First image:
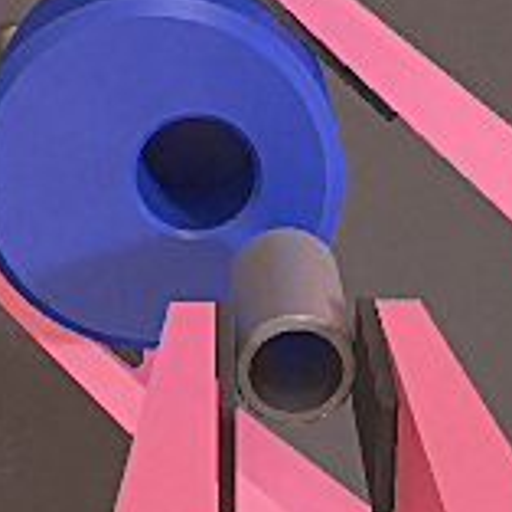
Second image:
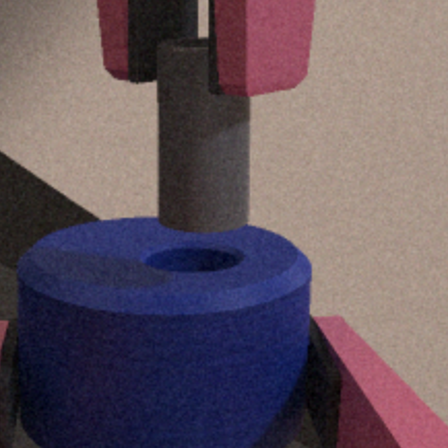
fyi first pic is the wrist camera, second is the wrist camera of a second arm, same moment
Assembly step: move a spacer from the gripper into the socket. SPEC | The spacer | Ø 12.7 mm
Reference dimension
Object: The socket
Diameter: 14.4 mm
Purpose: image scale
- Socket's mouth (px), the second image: [192, 256]
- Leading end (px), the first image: [283, 278]
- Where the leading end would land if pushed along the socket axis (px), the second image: [202, 285]
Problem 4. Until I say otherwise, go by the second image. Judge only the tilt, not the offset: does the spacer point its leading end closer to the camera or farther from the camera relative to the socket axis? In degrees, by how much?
Farther, 1 degree
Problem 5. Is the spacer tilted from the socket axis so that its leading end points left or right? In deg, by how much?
0 degrees
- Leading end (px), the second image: [203, 219]
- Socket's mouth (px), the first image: [195, 177]
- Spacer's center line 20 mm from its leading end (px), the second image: [204, 78]
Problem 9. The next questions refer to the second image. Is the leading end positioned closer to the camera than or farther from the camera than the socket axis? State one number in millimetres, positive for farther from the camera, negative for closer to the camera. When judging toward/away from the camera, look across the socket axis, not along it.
-13.7
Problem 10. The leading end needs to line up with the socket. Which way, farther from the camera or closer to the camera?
Farther
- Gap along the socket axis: 9.8 mm
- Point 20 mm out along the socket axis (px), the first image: [193, 233]
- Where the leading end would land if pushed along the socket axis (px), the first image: [279, 249]
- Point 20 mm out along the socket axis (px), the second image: [194, 129]
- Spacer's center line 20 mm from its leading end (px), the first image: [293, 351]
